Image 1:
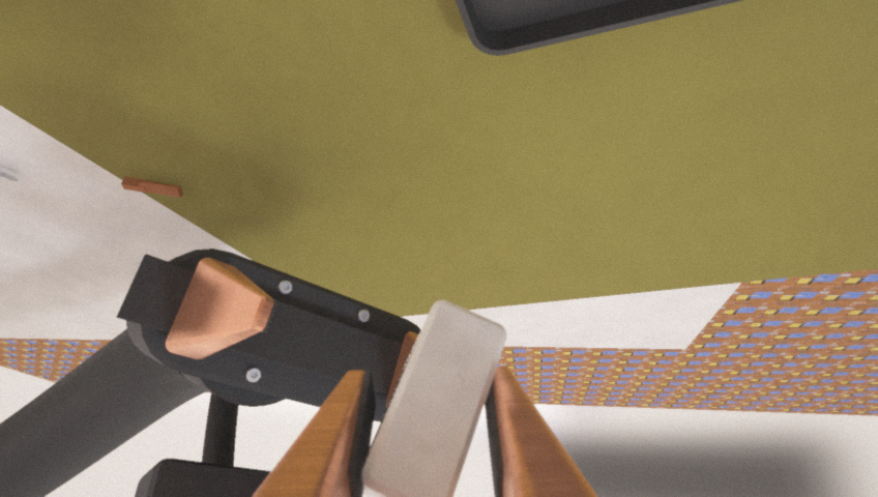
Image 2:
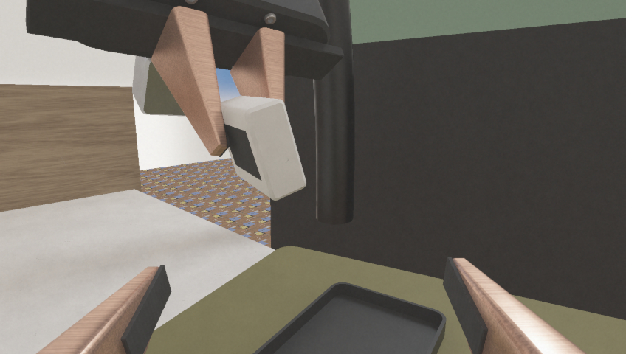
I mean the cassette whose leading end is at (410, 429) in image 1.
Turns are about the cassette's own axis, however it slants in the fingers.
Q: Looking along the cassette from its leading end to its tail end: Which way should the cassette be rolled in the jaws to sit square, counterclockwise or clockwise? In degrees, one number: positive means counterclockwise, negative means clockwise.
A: -23
